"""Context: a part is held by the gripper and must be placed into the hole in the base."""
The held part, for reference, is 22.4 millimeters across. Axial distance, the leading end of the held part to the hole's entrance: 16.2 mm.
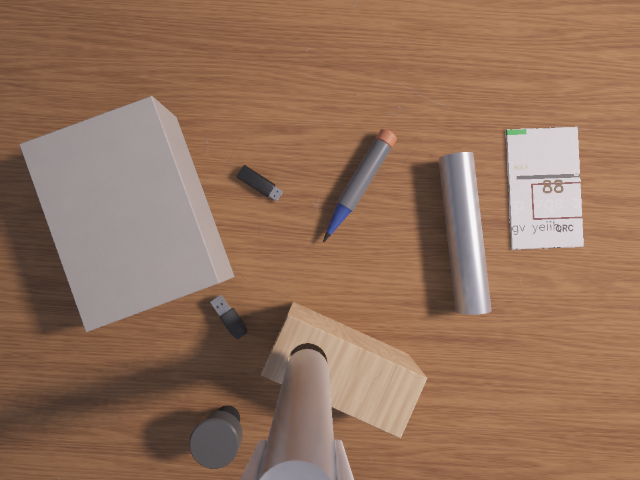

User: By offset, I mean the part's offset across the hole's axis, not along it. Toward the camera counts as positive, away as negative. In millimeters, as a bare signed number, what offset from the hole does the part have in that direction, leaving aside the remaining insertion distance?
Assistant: 1
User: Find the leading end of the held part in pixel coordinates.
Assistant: (307, 370)
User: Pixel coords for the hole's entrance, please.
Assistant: (307, 363)
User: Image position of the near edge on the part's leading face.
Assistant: (309, 349)
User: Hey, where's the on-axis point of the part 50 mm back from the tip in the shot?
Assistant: (303, 411)
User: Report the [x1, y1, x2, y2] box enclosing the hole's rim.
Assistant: [287, 343, 327, 383]
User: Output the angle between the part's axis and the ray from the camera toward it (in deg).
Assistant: 18°
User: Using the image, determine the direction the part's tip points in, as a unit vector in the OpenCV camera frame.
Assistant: [0.00, 0.02, 1.00]
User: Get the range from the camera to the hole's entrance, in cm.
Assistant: 23.3 cm
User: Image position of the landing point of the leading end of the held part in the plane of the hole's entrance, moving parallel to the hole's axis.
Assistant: (308, 360)
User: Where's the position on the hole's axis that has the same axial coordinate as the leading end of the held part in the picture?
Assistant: (306, 372)
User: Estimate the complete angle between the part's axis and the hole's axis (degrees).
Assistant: 0°
